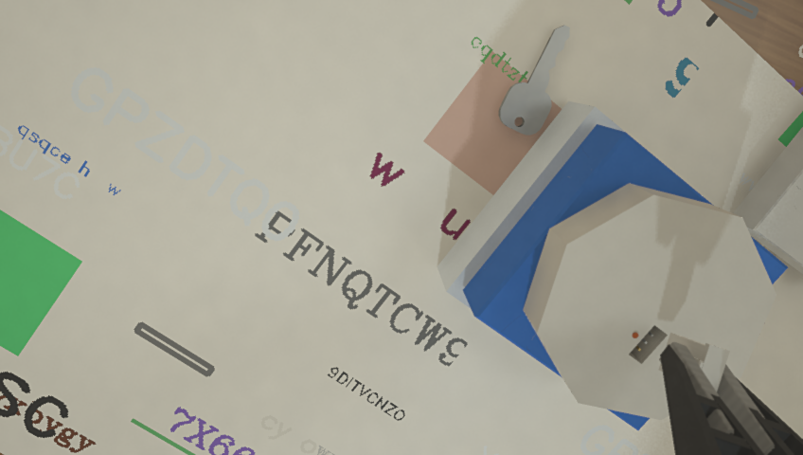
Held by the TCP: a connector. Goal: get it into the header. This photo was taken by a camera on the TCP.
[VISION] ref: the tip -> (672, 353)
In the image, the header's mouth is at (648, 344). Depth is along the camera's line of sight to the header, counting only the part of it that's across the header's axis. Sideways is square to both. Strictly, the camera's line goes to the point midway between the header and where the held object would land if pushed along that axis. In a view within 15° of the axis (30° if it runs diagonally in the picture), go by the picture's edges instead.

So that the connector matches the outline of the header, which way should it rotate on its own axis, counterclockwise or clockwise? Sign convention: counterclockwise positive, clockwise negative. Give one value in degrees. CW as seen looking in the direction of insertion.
-18
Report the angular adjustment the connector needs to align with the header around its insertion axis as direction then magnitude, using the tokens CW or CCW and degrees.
CW 18
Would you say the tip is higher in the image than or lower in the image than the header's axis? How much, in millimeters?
3.3 mm higher
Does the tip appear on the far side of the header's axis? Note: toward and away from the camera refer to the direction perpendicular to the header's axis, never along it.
yes
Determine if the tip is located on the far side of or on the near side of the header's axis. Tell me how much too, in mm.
3.1 mm to the far side
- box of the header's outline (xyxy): [628, 325, 667, 364]
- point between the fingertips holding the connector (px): (690, 359)
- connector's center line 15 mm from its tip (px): (698, 365)
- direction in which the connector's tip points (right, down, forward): [-0.07, -0.02, 1.00]
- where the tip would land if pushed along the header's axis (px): (661, 343)
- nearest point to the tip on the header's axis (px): (657, 354)
